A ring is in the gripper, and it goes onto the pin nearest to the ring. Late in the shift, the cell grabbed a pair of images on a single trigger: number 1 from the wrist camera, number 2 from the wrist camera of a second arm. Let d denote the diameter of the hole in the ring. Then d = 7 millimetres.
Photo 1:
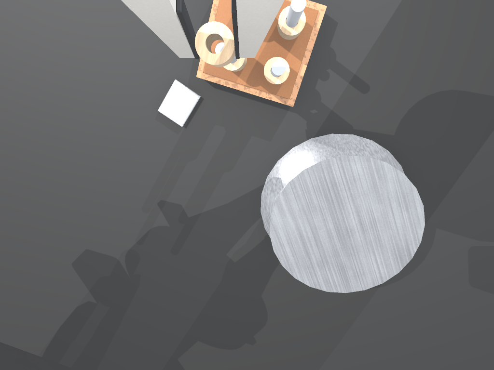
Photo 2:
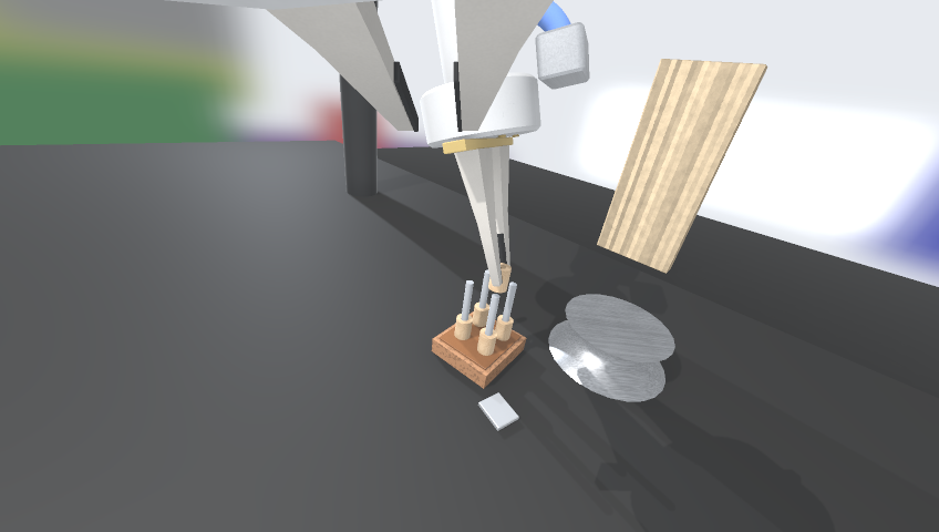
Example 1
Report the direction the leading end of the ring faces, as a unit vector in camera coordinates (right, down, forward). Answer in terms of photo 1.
[0.00, -0.32, 0.95]
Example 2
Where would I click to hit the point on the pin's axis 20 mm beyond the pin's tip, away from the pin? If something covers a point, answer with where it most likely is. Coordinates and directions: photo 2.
(500, 274)
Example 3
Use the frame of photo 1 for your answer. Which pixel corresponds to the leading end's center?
(219, 48)
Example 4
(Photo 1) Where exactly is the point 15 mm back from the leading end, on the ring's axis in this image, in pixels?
(215, 44)
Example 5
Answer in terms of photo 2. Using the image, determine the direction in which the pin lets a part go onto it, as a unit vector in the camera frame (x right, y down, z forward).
[-0.12, 0.87, 0.48]
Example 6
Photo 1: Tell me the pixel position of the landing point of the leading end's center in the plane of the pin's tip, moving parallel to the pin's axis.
(221, 50)
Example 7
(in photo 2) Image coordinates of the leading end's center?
(497, 288)
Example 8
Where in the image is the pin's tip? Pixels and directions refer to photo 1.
(222, 50)
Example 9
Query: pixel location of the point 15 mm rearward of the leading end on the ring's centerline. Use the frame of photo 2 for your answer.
(501, 271)
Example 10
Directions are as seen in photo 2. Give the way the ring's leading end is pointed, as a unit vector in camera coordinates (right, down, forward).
[-0.15, 0.89, 0.43]
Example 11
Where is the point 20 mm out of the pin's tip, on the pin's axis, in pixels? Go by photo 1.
(214, 45)
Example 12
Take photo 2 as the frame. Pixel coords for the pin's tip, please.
(495, 295)
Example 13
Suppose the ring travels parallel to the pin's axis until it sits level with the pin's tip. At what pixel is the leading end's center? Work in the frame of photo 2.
(495, 296)
